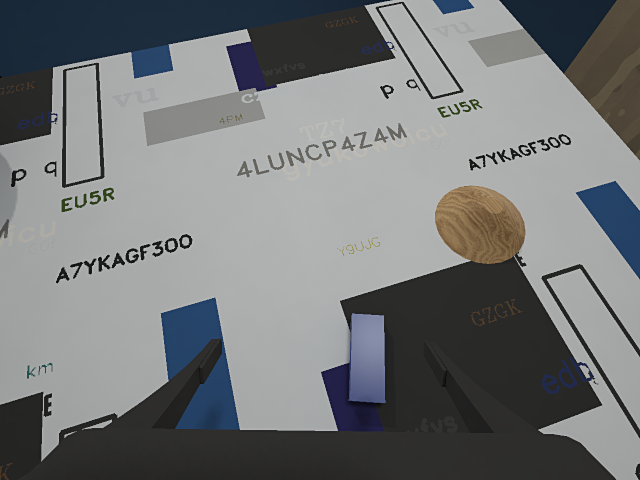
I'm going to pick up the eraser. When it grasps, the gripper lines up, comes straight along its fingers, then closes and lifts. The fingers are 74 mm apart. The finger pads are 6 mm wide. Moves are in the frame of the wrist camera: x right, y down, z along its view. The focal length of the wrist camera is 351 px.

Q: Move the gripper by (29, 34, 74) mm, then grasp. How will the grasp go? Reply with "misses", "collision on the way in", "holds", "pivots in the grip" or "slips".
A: misses

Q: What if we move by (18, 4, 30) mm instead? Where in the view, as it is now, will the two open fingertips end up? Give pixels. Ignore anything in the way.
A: (281, 333) and (444, 335)
